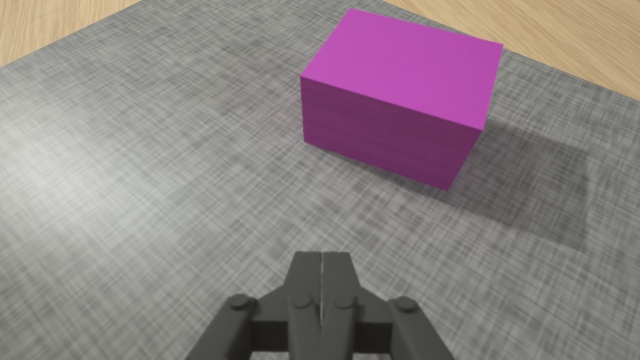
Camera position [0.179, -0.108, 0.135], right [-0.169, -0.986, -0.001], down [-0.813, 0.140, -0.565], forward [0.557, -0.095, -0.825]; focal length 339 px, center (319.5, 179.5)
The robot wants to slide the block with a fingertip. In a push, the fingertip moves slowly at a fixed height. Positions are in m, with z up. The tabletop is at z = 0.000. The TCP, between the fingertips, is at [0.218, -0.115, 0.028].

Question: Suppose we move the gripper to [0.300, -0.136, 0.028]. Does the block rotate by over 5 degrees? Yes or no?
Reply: Yes

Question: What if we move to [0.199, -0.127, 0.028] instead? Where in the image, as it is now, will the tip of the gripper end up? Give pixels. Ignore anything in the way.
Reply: [372, 320]

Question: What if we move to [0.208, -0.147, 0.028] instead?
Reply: [427, 280]
